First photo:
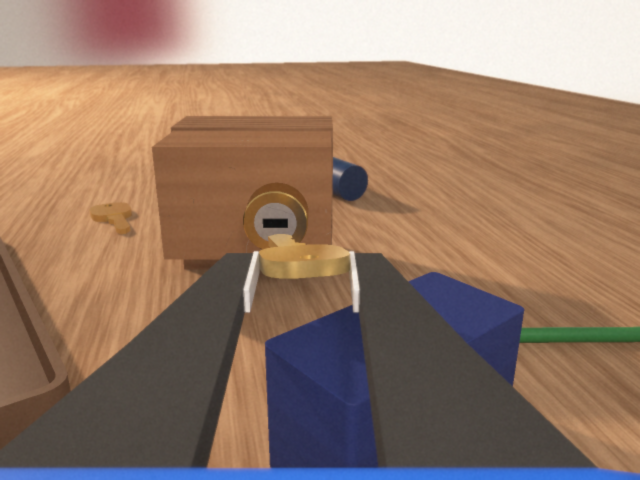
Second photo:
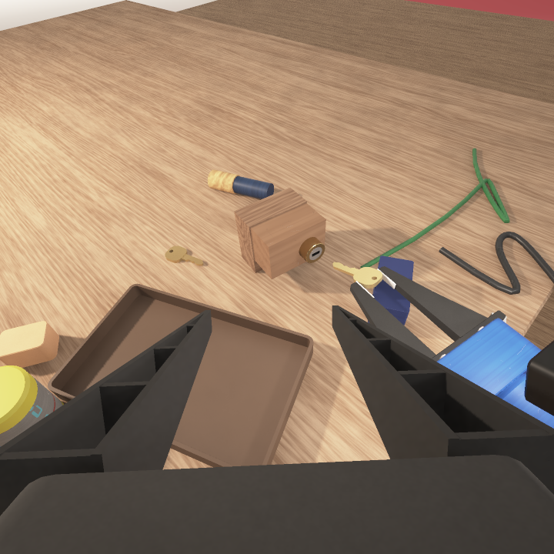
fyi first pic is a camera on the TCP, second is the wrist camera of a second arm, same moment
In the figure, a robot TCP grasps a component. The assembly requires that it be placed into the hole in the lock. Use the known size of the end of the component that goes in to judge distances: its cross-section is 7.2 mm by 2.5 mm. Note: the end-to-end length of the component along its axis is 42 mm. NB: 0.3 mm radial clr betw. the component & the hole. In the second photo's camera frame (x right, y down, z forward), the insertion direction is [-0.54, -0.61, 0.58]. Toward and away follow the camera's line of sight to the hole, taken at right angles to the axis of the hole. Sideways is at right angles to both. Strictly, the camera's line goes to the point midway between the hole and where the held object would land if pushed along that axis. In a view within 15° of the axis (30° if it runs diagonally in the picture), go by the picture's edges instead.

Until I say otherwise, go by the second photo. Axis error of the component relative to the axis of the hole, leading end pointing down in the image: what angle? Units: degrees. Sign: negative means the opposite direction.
18

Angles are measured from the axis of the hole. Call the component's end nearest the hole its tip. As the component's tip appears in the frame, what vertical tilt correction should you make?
Tip tilted up

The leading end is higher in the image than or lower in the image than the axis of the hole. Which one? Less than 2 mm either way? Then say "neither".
higher

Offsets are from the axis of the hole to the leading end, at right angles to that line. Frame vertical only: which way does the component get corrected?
Toward the bottom

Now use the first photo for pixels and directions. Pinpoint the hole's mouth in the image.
(275, 223)

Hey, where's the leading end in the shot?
(279, 238)

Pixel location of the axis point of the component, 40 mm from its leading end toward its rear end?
(311, 266)

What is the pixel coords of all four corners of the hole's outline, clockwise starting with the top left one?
(262, 218), (287, 218), (288, 227), (262, 227)

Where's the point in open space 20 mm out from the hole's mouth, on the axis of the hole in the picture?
(270, 247)

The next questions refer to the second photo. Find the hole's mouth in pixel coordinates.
(315, 253)

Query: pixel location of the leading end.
(333, 264)

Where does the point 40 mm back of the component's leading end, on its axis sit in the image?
(376, 280)

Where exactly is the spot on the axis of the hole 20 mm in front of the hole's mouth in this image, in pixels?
(330, 267)

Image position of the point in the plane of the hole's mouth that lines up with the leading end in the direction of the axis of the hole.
(318, 250)

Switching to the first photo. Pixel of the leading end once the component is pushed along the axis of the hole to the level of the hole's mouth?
(283, 215)
